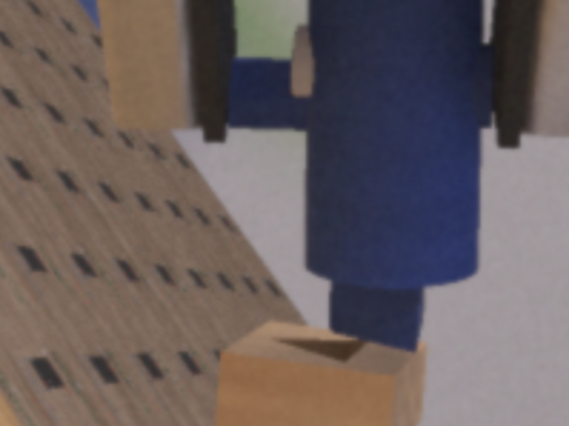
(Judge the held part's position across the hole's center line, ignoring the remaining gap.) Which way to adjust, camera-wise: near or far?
Far.
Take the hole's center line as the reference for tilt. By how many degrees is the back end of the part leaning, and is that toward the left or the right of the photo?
3°, toward the left.
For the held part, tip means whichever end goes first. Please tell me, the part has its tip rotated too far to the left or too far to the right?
Too far to the right.
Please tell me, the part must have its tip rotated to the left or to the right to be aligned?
To the left.
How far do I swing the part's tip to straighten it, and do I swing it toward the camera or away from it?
5°, toward the camera
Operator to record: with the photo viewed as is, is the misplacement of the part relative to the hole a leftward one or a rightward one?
Rightward
